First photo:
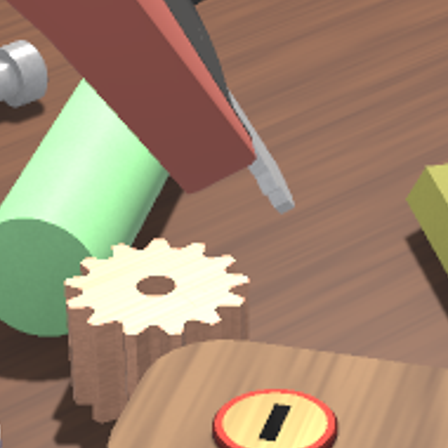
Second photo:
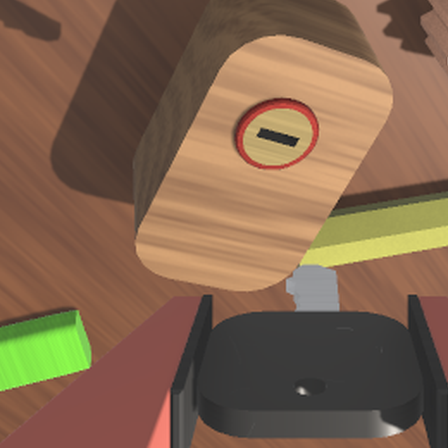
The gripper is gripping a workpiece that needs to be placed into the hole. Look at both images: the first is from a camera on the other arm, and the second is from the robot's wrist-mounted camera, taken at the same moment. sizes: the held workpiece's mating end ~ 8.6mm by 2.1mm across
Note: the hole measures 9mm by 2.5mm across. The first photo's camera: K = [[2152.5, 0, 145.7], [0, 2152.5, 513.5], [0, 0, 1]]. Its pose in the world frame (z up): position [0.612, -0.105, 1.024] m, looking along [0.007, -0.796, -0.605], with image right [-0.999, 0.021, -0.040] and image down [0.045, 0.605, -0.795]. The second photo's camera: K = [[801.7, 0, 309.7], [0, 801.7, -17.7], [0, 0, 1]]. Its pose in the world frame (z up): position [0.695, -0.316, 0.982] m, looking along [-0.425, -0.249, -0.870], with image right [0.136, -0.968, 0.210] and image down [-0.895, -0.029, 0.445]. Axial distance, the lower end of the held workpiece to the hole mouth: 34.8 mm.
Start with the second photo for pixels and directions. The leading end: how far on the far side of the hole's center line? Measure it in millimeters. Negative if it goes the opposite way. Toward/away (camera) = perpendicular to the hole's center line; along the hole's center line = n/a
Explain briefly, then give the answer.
The second photo: leading end at (310, 270), hole at (278, 137)
The first photo: leading end at (286, 204), hole at (274, 422)
Let g be the gap along the axis, d the offset away from the second photo's camera, and s the offset to the right in the second photo
s ≈ -1.0 mm
In the second photo it looks 22.9 mm out along the axis: 0.63 g + 0.78 d = 22.9
In the first photo it looks 1.6 mm across the axis (right is positive): 0.92 d - 0.39 s = 1.6
Solving: g = 34.7 mm, d = 1.3 mm
Answer: 1.3

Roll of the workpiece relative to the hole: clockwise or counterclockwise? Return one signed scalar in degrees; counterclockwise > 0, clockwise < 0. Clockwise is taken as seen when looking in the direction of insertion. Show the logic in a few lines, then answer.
Across its leading end, its midline runs from (302, 270) to (317, 270)
Matched to the hole, that would run from (303, 267) to (317, 273)
So it's rolled about 24° counterclockwise
Answer: 24

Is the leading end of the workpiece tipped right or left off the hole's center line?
right

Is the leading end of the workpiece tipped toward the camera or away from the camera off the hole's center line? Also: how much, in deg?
29° away
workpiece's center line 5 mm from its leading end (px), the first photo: (270, 179)
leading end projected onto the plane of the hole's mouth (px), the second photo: (274, 143)
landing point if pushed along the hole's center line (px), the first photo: (286, 424)
